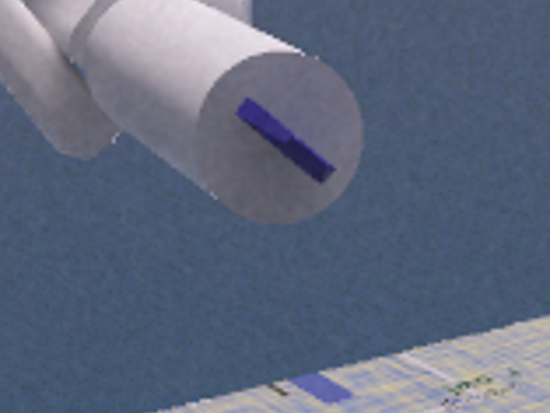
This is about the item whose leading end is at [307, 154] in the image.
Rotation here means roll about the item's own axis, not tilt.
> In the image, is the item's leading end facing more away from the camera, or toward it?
toward
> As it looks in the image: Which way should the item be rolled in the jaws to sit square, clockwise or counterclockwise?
clockwise
